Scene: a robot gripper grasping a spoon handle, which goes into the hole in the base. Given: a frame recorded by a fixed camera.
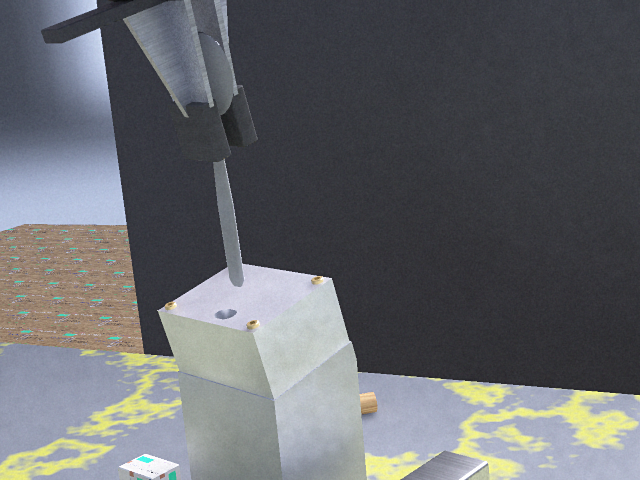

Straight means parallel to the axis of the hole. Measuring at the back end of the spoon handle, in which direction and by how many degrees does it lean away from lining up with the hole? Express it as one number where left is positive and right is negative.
-7°
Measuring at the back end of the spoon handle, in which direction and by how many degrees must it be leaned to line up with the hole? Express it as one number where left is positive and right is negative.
+7°
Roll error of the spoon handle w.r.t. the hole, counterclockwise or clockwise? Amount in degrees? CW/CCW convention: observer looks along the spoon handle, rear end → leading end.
Can't tell exactly from this view: somewhere between 15° counterclockwise and 45° counterclockwise. I'd look again from closer, or from another side.
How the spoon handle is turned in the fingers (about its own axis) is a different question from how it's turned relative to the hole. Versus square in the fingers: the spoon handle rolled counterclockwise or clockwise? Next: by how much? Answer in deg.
Can't tell exactly from this view: somewhere between 15° counterclockwise and 45° counterclockwise. A closer look or another angle would help.
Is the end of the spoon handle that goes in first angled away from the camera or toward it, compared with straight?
away
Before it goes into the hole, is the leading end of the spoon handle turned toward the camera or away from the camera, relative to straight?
away
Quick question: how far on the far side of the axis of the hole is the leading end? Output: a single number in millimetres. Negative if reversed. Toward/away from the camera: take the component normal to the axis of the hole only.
-5
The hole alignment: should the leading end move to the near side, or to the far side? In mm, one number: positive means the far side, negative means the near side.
5
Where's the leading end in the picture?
[237, 285]
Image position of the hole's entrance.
[225, 314]
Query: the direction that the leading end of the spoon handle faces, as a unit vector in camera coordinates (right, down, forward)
[0.08, 0.84, 0.54]
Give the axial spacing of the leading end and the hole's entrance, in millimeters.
16 mm
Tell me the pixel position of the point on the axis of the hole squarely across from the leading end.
[216, 288]
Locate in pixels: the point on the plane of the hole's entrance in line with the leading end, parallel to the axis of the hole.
[246, 311]
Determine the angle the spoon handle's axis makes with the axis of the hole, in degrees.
15°
